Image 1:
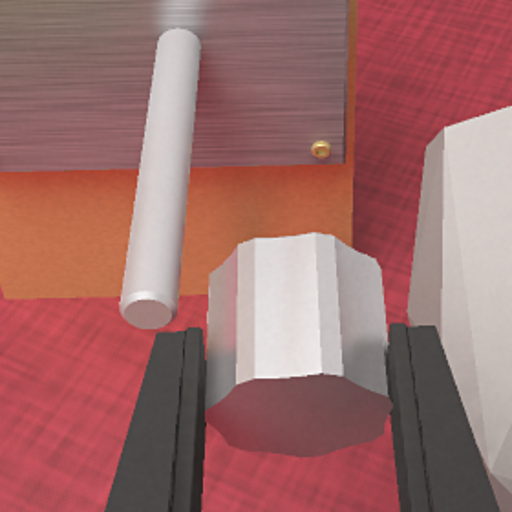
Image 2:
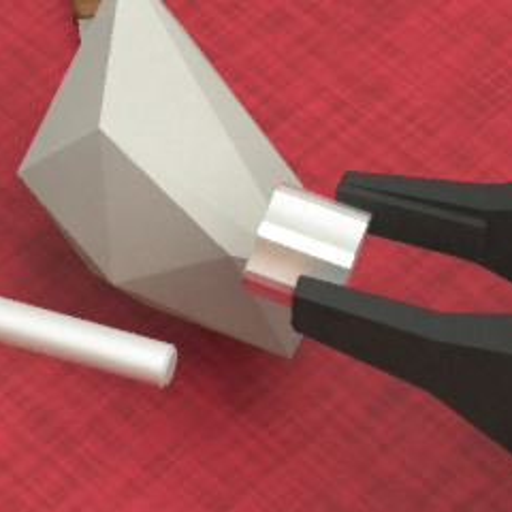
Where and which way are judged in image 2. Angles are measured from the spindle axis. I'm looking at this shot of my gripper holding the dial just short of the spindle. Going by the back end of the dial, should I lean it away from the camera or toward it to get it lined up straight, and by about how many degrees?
Toward the camera, 7.1°
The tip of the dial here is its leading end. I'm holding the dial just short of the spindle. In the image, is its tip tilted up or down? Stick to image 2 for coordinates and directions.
Up
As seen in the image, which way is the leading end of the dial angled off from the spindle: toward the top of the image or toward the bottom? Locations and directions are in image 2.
top
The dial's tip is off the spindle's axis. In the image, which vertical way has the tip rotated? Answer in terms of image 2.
Up
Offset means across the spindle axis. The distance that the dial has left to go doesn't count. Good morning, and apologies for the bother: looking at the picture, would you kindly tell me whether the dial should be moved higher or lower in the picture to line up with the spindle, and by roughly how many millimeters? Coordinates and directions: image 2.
Lower, by 29.3 mm
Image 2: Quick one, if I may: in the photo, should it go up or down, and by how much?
Down, 29.3 mm
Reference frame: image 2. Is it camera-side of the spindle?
Yes.
